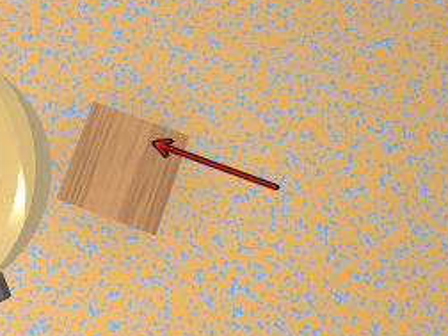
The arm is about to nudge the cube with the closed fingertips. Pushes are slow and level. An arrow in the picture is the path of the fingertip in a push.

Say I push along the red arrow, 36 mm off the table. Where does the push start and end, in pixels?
From (276, 187) to (154, 143)

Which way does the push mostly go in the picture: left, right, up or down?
left

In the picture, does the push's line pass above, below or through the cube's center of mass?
Above it

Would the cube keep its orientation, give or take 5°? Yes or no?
No
